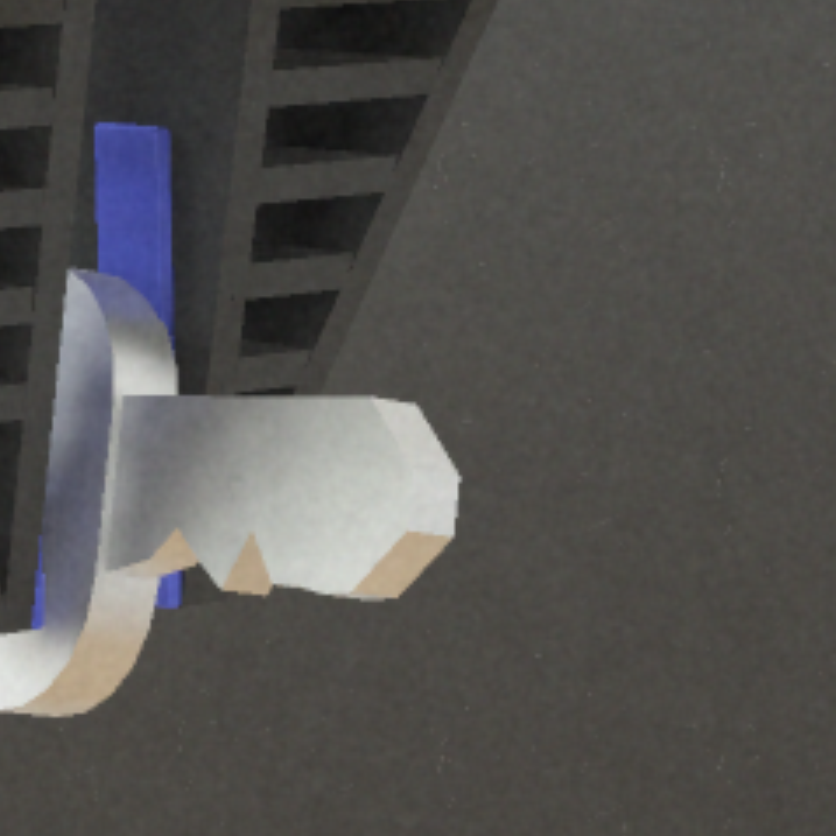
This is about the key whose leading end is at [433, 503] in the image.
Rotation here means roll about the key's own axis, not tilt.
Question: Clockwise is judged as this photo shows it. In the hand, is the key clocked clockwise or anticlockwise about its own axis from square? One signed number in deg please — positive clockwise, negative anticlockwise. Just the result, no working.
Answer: 13
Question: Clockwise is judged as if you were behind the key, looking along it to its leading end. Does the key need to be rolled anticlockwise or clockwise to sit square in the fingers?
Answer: clockwise
